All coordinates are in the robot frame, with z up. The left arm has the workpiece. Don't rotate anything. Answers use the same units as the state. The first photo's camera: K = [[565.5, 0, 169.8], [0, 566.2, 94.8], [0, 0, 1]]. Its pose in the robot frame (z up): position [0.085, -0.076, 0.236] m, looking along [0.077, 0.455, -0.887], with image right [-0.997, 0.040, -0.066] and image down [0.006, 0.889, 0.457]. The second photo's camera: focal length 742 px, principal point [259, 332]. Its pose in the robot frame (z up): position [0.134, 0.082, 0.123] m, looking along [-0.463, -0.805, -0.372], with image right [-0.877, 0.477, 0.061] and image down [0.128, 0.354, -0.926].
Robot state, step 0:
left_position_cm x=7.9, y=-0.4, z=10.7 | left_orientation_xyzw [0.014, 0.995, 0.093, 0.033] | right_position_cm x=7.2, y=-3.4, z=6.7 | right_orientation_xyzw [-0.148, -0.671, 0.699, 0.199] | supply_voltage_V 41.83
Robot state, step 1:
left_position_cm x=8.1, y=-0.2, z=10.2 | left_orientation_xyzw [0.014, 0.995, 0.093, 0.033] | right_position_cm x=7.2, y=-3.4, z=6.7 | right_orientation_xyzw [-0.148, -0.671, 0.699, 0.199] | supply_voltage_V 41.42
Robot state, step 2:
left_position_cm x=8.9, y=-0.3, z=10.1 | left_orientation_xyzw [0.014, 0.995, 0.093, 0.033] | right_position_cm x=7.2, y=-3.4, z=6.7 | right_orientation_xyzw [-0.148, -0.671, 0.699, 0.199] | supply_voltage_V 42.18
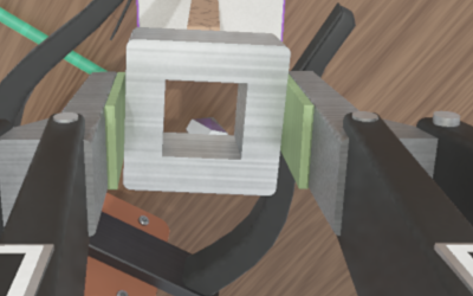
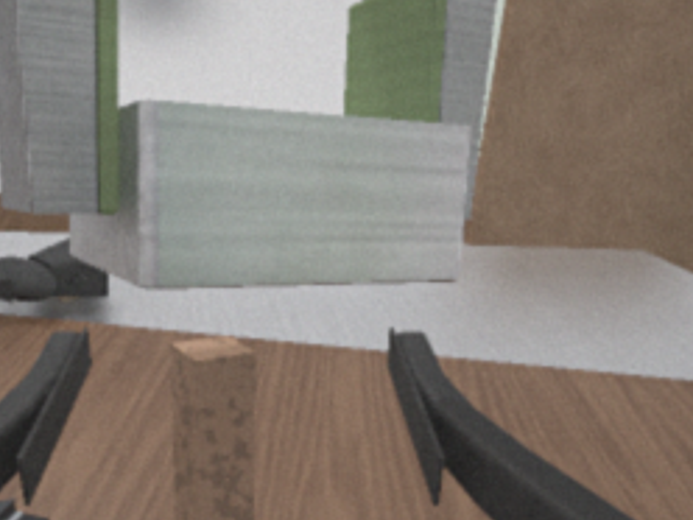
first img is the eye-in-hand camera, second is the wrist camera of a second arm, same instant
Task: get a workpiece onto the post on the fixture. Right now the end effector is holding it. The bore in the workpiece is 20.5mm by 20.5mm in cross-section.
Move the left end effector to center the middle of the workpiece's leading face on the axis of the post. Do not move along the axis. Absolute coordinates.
x=8.8, y=-1.5, z=10.0
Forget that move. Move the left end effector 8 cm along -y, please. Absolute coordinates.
x=8.9, y=-8.3, z=10.1
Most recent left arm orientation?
[0.014, 0.995, 0.093, 0.033]
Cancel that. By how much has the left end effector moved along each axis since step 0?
x=1.0, y=0.1, z=-0.6
